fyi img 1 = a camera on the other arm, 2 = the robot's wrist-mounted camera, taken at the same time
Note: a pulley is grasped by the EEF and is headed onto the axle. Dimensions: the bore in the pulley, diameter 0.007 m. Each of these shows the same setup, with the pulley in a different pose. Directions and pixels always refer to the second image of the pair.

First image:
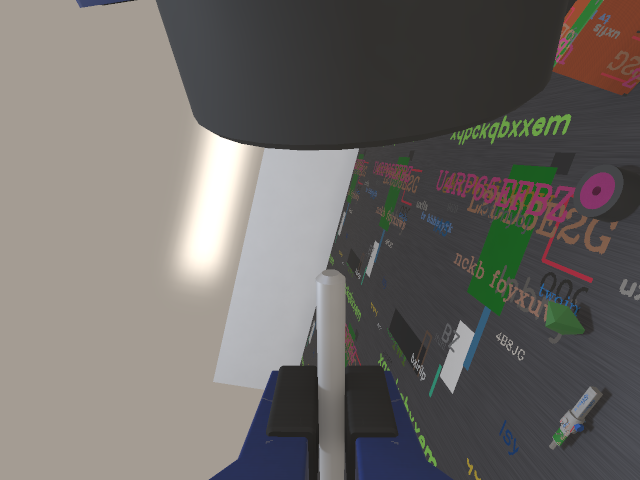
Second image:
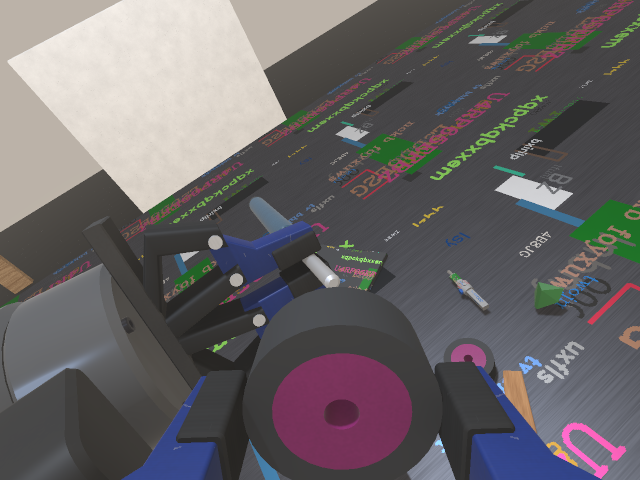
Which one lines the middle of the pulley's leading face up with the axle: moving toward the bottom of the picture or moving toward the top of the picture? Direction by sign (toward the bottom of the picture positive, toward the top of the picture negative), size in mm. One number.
-7.9

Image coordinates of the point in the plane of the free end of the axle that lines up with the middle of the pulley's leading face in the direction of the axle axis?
(306, 310)

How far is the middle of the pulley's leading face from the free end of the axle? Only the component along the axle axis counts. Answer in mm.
28.9 mm

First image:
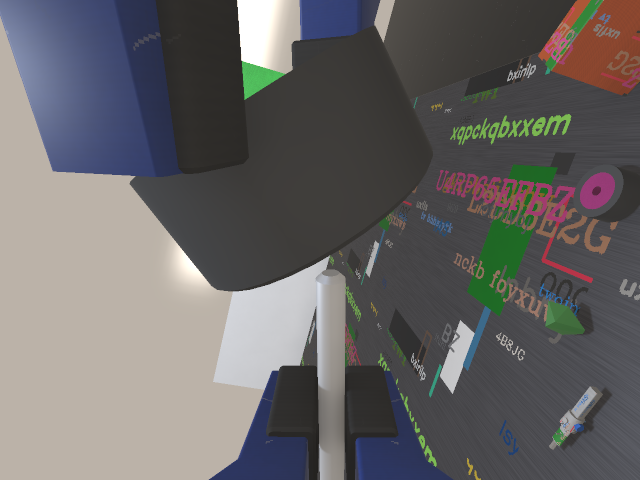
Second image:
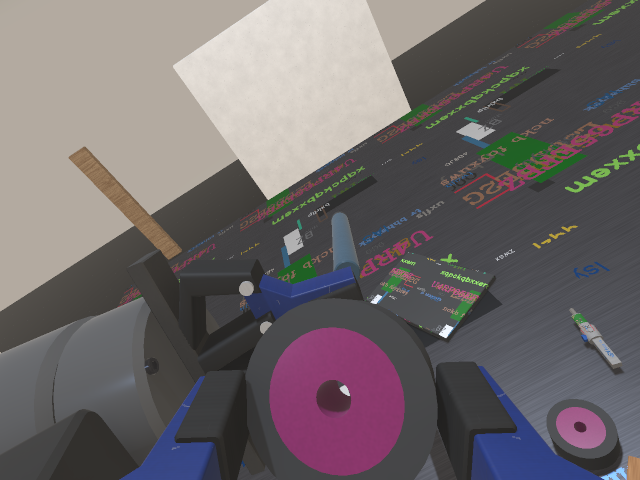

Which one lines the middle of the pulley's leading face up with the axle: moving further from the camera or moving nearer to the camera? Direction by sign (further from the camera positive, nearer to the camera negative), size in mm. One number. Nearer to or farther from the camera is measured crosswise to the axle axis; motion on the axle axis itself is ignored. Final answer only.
1.4

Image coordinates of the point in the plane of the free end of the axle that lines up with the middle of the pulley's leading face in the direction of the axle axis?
(348, 354)

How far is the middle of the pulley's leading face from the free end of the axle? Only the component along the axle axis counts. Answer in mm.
11.3 mm

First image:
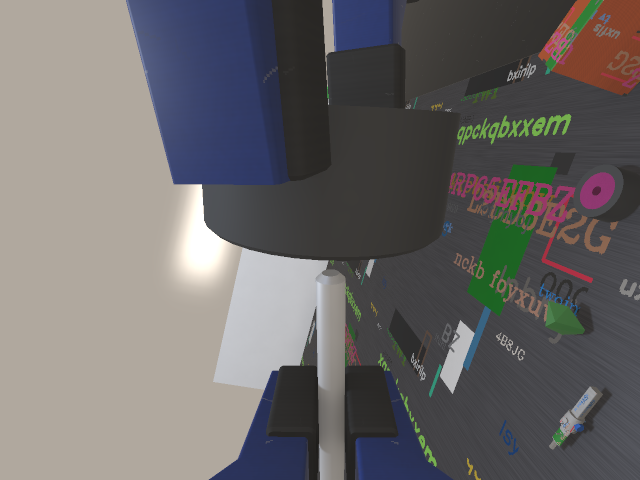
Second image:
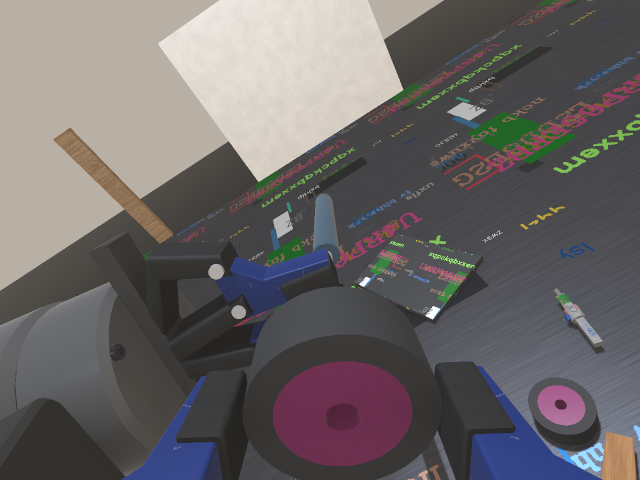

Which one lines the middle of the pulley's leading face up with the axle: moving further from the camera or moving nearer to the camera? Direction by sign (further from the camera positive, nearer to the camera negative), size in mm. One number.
1.8

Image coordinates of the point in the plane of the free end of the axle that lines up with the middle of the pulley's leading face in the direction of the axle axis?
(335, 335)

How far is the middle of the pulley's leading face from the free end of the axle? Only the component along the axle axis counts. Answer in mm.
8.8 mm

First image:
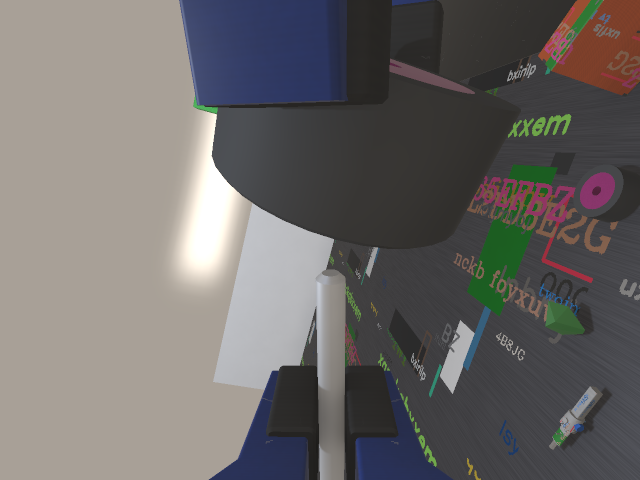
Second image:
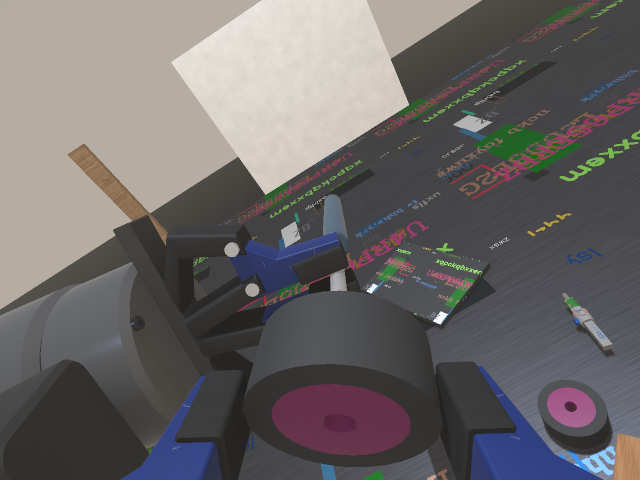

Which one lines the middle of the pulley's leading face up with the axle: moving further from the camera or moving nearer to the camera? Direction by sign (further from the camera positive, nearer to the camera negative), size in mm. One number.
-1.2

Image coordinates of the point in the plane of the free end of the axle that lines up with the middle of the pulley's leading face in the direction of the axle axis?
(341, 315)

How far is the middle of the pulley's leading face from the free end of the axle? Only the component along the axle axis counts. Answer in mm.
16.0 mm

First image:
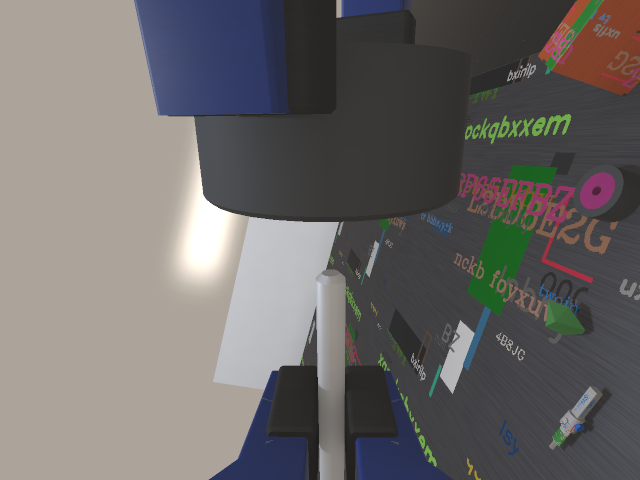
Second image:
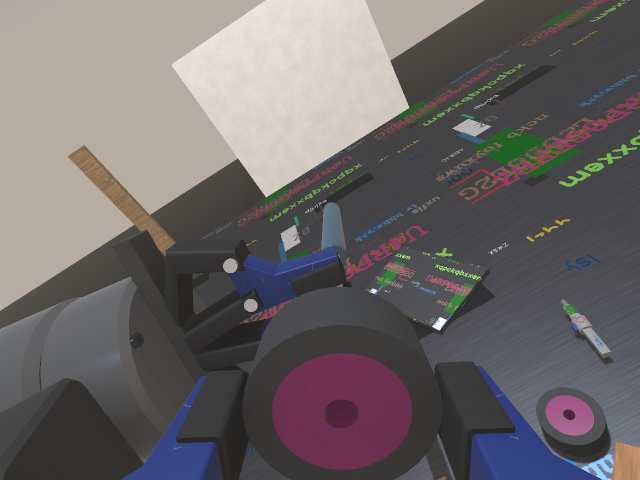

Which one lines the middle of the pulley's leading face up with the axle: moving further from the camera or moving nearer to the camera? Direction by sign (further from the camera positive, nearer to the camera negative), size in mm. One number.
0.0

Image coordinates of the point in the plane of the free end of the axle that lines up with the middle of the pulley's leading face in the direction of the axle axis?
(337, 329)

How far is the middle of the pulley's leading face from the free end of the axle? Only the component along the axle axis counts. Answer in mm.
14.3 mm

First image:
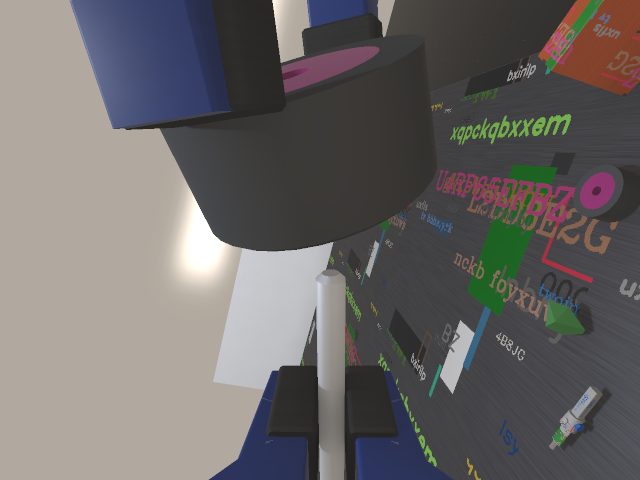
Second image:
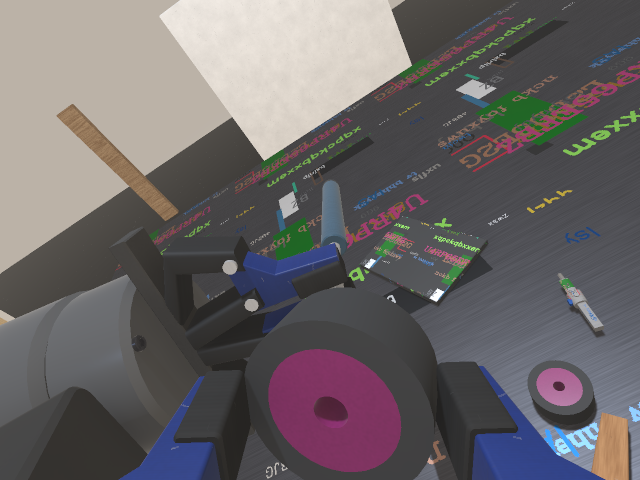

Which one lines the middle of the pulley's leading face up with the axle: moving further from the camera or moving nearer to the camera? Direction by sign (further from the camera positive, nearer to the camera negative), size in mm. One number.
3.0

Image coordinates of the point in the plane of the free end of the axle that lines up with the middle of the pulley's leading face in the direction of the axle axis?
(350, 326)

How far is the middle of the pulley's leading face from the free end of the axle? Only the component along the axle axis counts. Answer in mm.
14.5 mm
